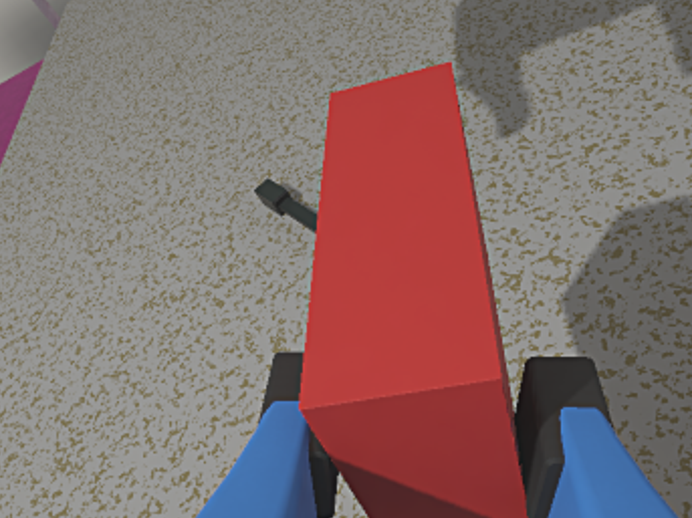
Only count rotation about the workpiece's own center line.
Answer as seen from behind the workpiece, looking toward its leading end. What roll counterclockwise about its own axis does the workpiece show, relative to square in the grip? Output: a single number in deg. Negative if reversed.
14.1
